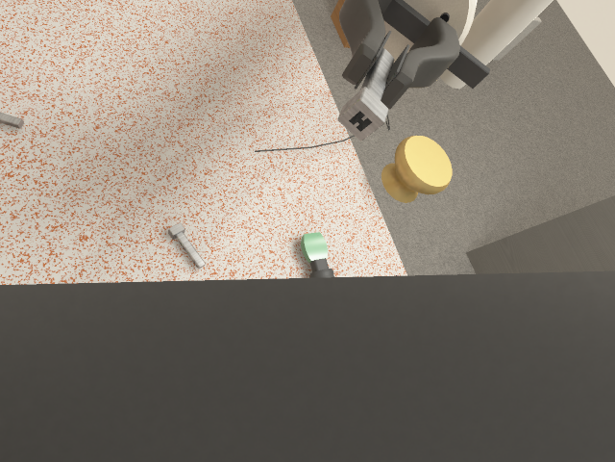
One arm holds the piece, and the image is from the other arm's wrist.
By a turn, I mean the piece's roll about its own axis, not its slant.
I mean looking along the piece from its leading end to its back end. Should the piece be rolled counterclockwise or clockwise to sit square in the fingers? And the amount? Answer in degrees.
10.9 deg counterclockwise
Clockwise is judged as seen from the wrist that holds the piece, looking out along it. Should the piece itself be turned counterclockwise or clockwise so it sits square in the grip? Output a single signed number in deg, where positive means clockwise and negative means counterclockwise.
10.9
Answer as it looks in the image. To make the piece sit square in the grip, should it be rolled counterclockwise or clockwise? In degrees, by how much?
10.9 deg counterclockwise
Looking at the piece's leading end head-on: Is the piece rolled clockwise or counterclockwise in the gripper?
clockwise
